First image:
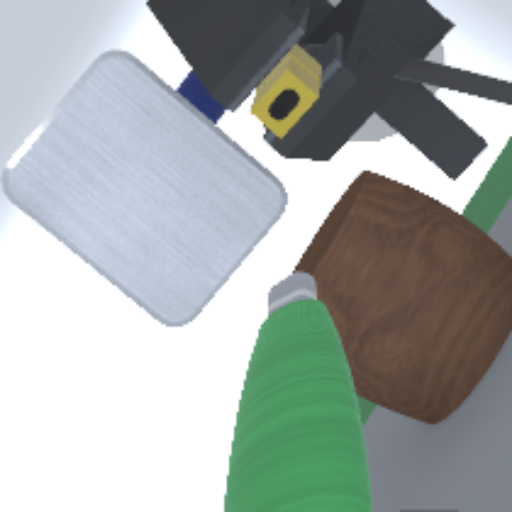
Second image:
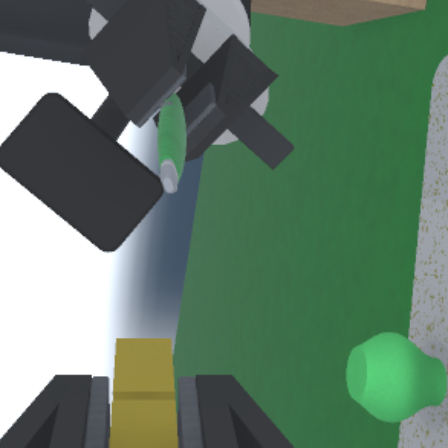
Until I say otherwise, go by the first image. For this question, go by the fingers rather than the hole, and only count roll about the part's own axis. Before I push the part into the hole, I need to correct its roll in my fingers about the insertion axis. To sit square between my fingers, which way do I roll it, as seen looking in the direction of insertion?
Clockwise
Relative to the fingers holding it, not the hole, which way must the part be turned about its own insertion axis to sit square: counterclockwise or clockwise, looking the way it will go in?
Clockwise
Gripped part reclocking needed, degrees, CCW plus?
-29°
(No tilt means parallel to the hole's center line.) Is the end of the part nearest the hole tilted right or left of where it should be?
left
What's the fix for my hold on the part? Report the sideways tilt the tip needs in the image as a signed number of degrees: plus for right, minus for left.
3°
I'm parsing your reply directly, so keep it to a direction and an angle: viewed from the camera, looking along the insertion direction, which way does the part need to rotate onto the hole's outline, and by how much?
counterclockwise 19°
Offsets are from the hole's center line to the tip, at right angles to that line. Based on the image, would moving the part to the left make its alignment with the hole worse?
No
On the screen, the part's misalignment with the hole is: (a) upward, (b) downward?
(b) downward
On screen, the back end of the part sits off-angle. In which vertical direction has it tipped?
Down
